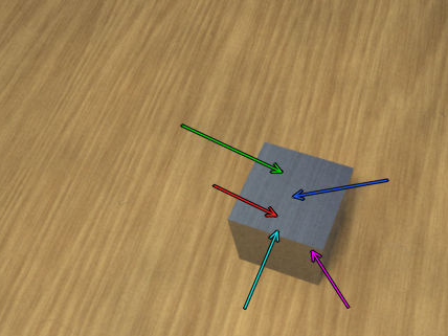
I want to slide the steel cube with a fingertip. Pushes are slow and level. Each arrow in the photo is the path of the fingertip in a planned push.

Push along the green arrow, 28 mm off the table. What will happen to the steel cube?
It slides, and turns clockwise by about 30° (seen from above).
